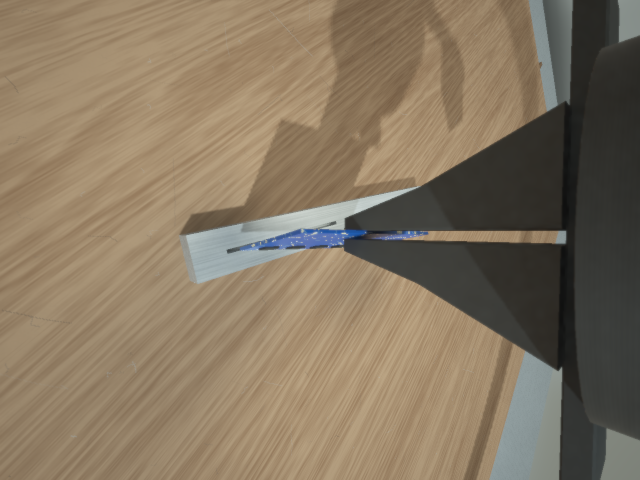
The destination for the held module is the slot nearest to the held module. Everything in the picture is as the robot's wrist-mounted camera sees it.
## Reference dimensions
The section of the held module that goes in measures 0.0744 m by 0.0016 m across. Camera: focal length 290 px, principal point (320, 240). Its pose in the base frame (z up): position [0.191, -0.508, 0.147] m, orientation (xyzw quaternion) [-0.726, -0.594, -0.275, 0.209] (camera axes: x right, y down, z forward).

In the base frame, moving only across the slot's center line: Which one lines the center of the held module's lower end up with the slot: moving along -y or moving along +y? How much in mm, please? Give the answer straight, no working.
1.4 mm -y
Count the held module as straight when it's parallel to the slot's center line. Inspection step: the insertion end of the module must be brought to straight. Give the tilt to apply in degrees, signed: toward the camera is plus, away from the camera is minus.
3°
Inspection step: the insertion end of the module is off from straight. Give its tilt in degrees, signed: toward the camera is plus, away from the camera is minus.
-3°
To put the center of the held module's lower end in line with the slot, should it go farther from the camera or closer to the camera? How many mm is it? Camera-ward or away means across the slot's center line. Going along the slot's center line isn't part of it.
3.1 mm closer
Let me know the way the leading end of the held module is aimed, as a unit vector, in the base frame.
[0.17, 0.01, -0.99]
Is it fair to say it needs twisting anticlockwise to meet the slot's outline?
Yes
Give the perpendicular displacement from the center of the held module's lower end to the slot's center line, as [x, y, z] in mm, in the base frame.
[-7.1, -1.4, 0.0]
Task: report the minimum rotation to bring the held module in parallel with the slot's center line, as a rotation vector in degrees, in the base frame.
[-1, 10, 0]
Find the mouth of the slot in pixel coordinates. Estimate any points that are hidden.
(289, 235)
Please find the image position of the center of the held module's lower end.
(305, 247)
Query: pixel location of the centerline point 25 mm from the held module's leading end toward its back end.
(335, 241)
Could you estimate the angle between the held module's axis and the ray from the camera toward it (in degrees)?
35
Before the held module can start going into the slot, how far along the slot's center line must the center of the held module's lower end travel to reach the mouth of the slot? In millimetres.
11.4 mm
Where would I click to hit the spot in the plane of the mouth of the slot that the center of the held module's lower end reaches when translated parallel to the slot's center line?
(293, 246)
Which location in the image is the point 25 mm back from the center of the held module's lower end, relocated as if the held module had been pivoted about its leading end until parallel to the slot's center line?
(337, 249)
